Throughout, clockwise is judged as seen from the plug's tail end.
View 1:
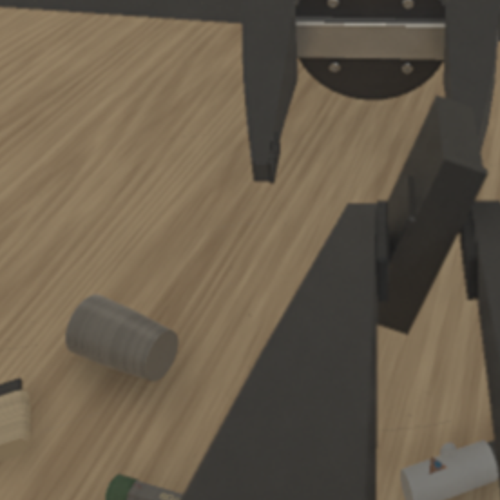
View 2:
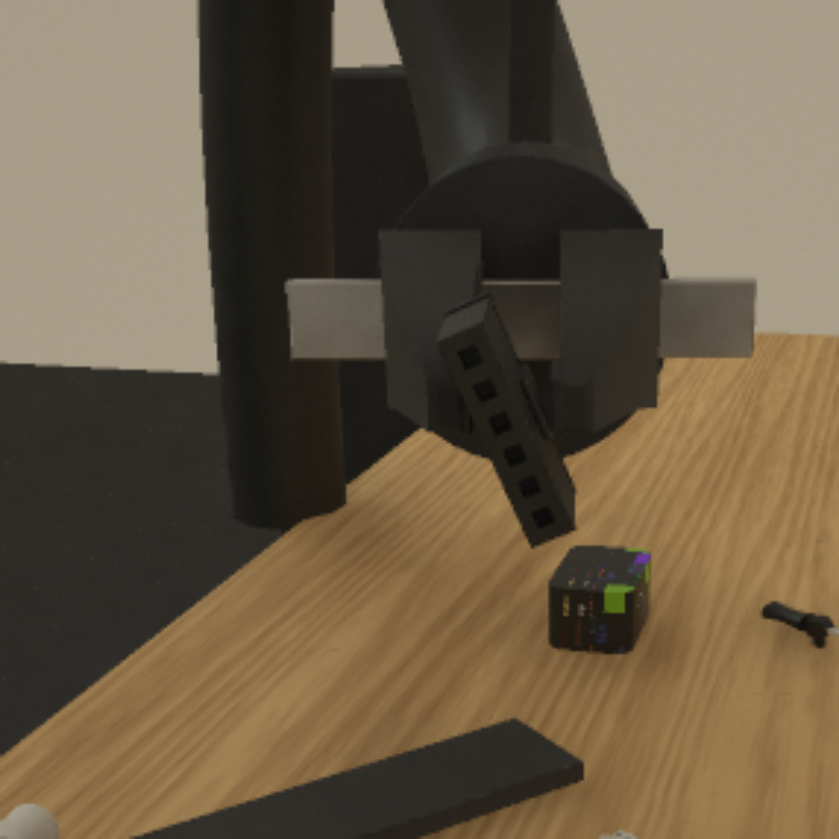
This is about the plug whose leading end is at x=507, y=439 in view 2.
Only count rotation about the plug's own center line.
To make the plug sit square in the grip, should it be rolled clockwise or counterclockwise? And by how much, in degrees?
23° counterclockwise
